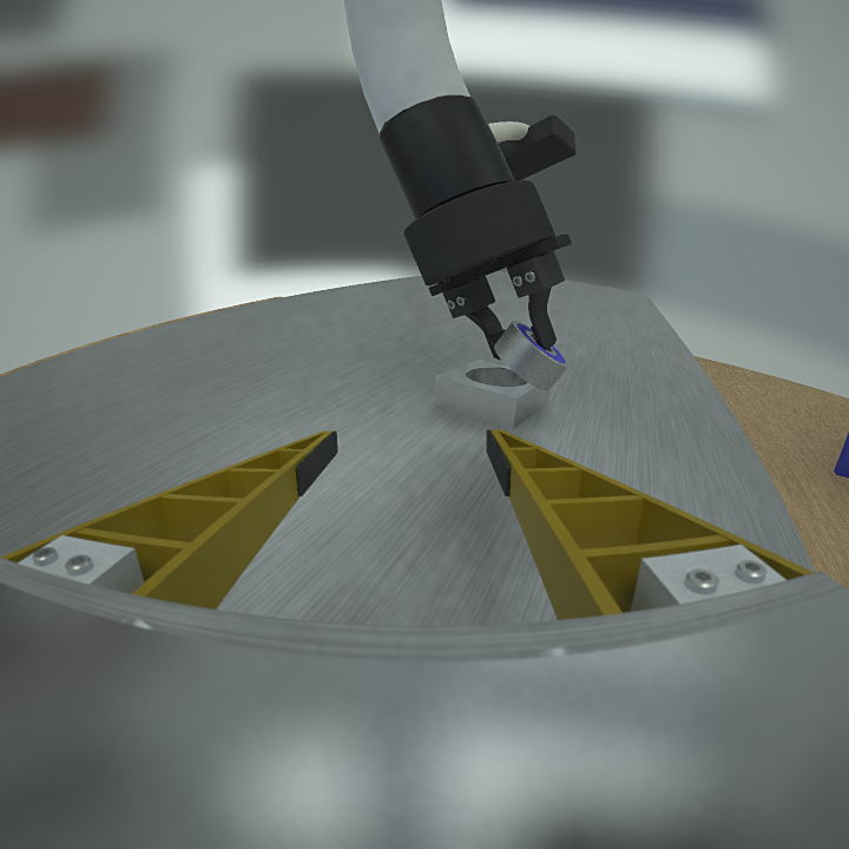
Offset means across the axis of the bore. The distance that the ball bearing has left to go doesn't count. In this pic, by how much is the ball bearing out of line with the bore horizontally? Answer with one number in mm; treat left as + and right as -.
-14.6 mm
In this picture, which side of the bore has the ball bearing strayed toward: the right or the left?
It has strayed toward the right.
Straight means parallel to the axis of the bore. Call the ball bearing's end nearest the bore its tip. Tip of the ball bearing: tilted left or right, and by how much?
Left by 30°
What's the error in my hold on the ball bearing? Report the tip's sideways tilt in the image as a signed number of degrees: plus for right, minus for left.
-30°
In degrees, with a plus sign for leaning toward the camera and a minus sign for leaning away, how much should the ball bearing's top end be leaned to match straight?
-3°
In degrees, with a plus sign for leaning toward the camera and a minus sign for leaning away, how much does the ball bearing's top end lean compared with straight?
+3°
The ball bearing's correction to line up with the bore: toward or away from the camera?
Away
